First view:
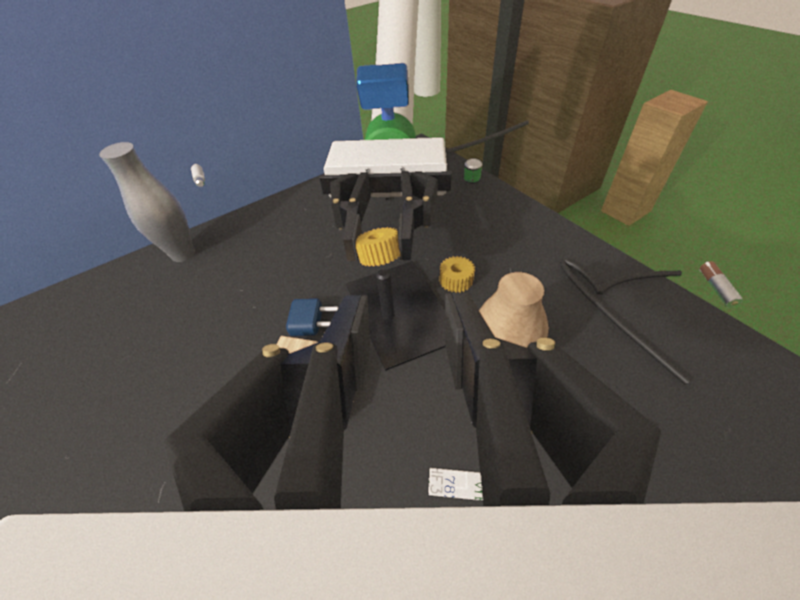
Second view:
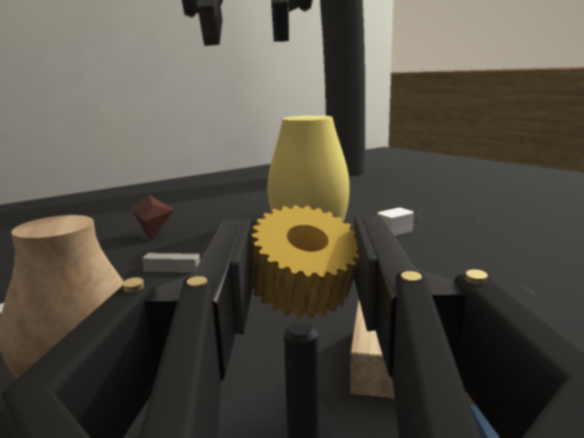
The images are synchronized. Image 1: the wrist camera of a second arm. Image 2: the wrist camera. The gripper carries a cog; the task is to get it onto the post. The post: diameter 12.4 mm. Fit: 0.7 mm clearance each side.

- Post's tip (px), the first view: (383, 272)
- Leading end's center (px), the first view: (381, 256)
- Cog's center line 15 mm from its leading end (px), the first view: (376, 239)
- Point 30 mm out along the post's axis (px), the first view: (379, 247)
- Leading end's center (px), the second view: (299, 278)
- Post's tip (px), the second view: (300, 328)
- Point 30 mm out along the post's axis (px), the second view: (298, 250)
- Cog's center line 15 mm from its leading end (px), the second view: (305, 245)
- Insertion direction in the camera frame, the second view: [0.02, 0.95, 0.30]
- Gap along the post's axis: 19.4 mm
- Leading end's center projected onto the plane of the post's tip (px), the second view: (300, 328)
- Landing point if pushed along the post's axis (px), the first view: (383, 272)

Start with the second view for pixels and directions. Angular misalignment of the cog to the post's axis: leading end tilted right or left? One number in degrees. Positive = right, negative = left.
-9.5

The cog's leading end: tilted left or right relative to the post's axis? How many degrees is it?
Left, 9.5 degrees

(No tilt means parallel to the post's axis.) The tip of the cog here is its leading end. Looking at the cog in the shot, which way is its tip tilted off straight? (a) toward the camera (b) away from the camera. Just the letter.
b

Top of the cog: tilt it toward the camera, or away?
Away

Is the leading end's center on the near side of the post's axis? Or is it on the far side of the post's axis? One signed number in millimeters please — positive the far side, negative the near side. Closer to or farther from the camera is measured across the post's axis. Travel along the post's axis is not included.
0.0
